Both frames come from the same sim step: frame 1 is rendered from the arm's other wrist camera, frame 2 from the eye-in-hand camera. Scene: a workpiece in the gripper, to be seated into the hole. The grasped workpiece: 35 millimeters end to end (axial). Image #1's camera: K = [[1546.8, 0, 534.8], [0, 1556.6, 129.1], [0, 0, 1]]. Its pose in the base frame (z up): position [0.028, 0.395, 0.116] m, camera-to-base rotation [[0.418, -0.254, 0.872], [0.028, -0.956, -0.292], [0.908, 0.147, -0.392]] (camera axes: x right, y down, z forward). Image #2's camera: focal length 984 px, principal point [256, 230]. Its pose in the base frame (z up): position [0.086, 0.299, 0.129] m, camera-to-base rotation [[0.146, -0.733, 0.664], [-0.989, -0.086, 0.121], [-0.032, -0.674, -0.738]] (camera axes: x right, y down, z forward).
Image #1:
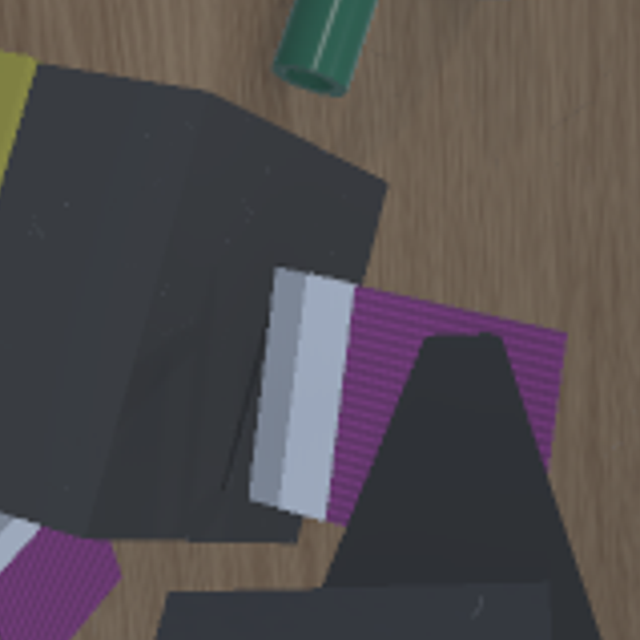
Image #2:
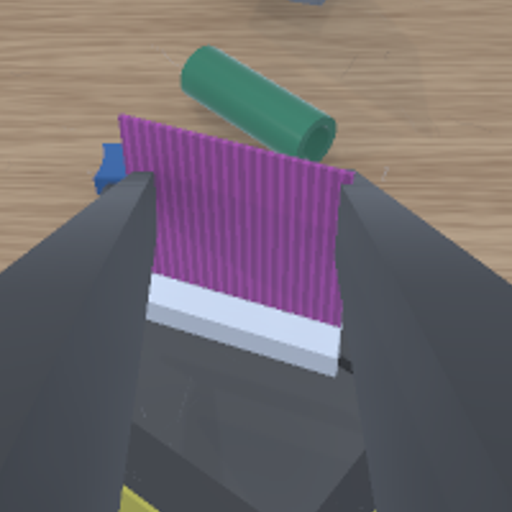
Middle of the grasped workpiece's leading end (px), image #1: [264, 383]
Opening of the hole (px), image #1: [255, 377]
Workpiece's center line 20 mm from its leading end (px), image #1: [421, 424]
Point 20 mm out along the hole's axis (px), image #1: [399, 413]
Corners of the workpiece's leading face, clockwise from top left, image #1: [275, 269], [280, 268], [253, 495], [248, 497]
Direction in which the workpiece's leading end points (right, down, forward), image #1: [-0.92, -0.16, 0.37]
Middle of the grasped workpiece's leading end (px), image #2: [239, 344]
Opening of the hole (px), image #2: [286, 327]
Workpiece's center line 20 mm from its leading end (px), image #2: [235, 240]
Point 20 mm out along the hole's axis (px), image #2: [285, 233]
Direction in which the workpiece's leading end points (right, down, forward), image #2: [0.01, 0.69, 0.72]
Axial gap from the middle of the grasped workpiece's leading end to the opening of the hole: 0.0078 m
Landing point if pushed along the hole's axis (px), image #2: [241, 377]
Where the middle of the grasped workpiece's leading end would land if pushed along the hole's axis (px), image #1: [207, 369]
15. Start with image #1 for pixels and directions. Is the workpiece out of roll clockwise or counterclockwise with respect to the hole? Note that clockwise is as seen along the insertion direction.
Counterclockwise
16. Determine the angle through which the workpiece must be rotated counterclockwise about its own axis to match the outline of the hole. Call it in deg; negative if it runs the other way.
-17
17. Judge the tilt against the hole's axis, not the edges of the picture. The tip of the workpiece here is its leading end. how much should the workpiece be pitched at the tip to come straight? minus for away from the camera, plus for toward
-2°
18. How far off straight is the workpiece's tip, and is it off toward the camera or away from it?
2°, toward the camera
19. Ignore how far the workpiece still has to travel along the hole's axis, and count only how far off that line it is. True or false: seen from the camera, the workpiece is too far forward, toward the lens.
True
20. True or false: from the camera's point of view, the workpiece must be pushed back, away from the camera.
True
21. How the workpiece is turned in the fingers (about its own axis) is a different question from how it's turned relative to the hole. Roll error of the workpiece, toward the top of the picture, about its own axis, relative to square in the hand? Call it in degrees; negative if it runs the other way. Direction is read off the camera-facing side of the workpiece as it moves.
+22
